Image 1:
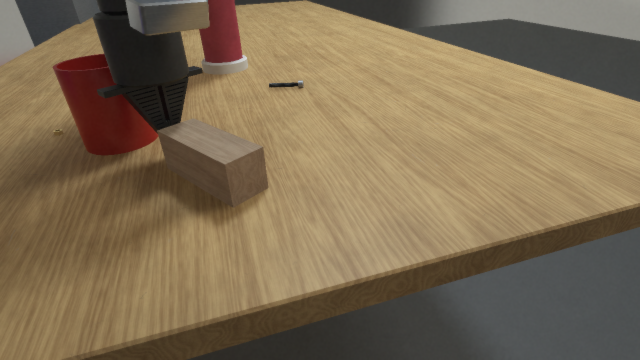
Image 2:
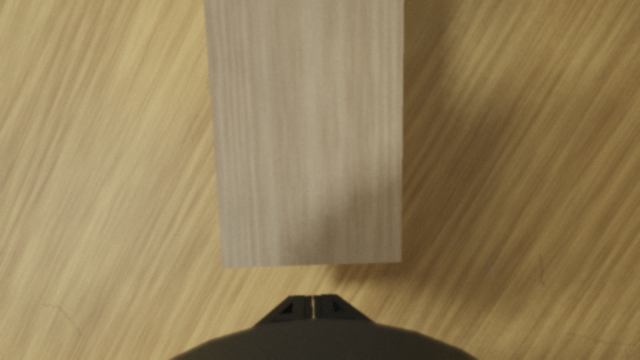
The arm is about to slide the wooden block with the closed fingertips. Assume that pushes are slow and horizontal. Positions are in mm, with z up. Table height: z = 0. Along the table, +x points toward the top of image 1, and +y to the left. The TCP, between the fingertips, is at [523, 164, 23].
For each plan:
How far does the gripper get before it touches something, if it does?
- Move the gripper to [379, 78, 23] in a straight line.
About 18 mm
